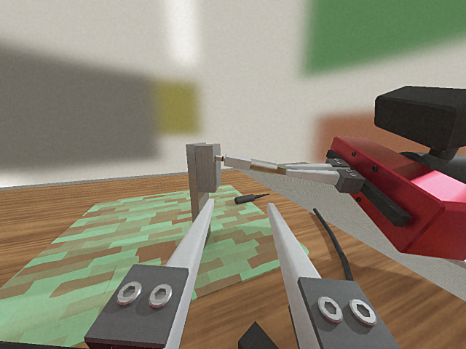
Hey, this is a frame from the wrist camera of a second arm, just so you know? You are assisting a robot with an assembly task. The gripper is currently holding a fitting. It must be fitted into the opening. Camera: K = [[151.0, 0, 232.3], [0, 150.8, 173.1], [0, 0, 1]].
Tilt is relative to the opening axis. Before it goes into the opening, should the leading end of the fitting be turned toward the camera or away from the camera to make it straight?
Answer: away
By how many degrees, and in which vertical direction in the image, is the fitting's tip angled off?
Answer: 10° up
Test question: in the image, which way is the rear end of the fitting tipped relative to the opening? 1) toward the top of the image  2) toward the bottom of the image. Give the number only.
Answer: 2
